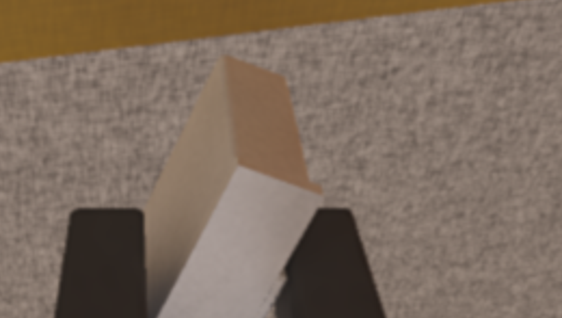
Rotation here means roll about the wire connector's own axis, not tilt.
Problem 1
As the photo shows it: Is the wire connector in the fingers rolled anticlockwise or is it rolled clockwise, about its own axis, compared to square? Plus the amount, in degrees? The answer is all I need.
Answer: 22 degrees clockwise
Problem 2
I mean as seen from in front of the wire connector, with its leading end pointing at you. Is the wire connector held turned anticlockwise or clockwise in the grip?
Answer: Anticlockwise
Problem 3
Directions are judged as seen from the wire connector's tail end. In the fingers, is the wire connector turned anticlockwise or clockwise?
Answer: Clockwise
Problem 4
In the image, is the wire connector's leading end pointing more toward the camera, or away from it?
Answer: Away
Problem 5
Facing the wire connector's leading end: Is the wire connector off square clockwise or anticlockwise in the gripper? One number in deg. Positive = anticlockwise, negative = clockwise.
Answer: 22
